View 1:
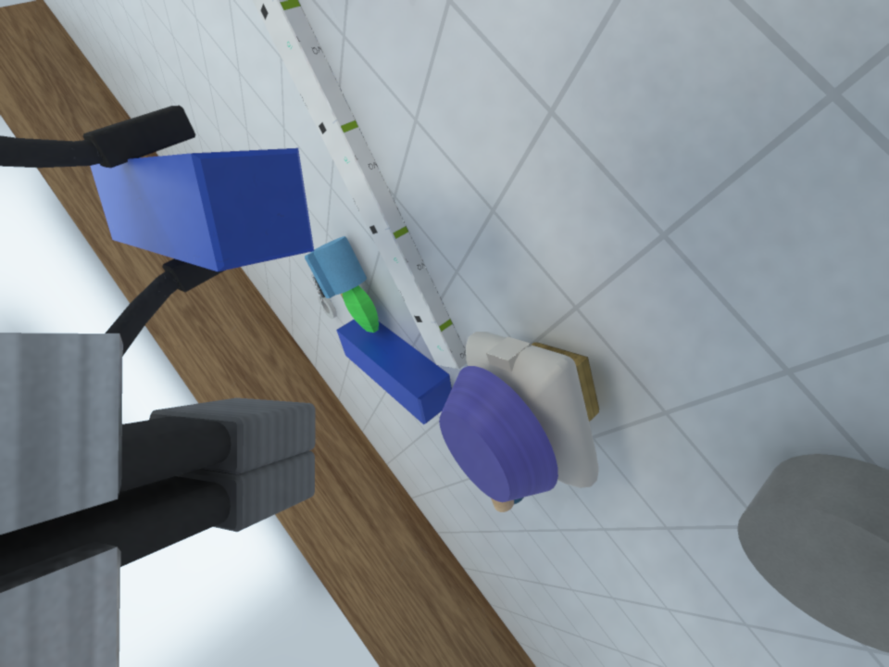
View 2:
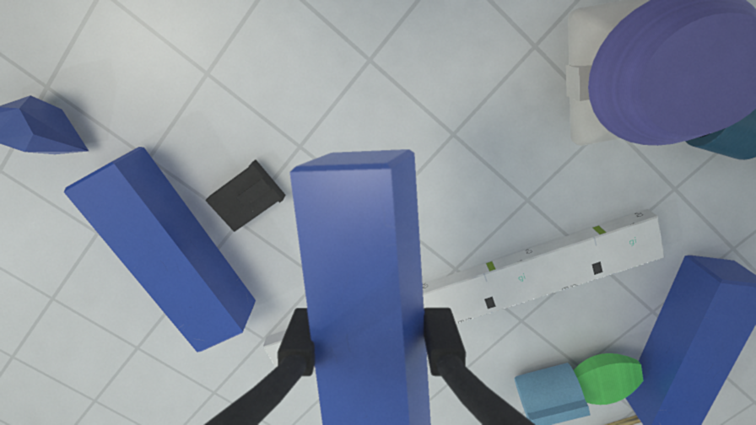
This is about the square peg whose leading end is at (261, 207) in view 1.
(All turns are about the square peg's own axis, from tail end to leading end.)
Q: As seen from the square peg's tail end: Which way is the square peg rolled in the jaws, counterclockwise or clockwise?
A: counterclockwise
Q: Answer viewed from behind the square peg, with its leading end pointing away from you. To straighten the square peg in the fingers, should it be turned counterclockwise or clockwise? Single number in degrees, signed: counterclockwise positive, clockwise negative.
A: -16
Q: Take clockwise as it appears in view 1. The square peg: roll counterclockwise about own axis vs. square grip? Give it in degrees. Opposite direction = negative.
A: -16
